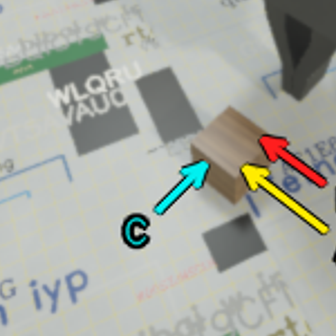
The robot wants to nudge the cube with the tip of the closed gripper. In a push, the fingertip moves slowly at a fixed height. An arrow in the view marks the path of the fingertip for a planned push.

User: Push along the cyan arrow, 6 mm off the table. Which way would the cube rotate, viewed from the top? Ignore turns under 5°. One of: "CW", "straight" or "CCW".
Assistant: CW
